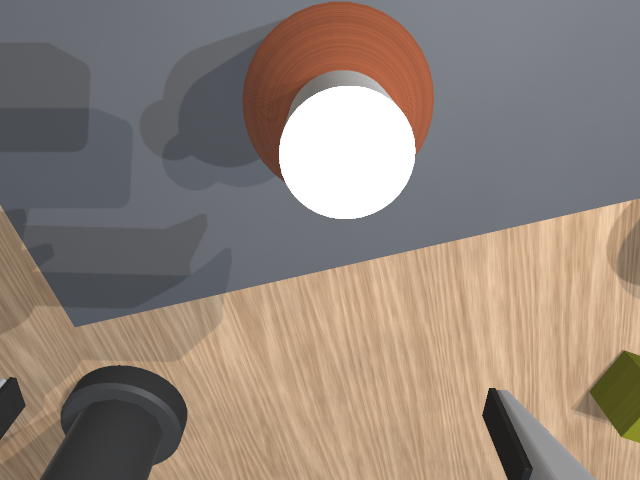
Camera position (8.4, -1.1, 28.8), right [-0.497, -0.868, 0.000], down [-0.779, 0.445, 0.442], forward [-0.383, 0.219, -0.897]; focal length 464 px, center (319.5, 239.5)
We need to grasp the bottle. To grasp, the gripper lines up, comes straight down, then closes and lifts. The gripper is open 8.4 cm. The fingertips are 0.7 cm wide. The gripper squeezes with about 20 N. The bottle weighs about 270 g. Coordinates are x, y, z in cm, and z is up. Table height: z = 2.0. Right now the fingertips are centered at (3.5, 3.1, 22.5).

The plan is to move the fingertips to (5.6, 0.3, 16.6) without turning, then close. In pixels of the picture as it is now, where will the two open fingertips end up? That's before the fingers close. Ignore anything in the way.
(168, 136) and (484, 146)

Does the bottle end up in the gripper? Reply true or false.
true
